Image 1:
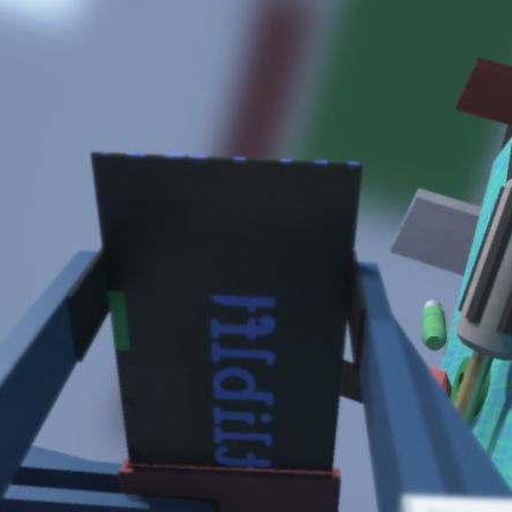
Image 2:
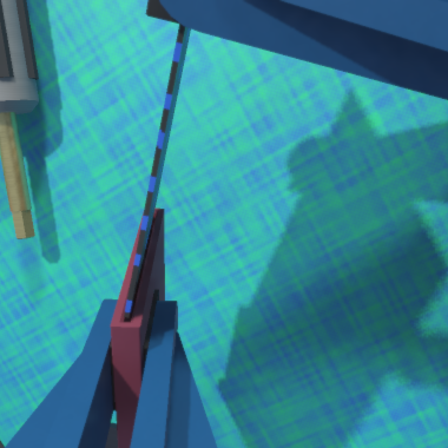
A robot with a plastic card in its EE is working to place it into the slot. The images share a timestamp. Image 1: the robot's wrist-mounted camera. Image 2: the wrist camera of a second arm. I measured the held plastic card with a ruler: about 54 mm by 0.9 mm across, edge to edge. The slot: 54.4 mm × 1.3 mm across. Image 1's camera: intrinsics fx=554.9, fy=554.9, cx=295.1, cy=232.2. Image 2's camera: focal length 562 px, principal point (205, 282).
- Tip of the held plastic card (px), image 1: (231, 467)
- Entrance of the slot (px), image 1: (231, 469)
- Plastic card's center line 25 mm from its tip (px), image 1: (230, 394)
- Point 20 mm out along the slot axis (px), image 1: (232, 402)
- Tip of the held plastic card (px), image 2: (142, 252)
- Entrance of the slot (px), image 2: (142, 255)
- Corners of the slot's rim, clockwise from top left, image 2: (150, 212), (156, 212), (131, 318), (123, 318)
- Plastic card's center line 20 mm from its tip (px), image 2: (159, 165)
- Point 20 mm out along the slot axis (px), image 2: (140, 165)
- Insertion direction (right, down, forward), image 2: [-0.03, 0.88, 0.47]
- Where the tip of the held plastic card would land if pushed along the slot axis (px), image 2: (142, 255)
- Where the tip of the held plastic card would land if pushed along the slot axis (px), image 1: (231, 469)

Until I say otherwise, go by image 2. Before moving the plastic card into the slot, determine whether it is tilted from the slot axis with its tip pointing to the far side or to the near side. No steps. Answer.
Far side

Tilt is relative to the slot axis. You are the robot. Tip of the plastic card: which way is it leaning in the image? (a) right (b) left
b

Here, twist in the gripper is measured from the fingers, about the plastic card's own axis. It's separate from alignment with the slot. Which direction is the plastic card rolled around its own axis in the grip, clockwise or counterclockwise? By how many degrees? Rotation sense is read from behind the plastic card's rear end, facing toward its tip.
0°
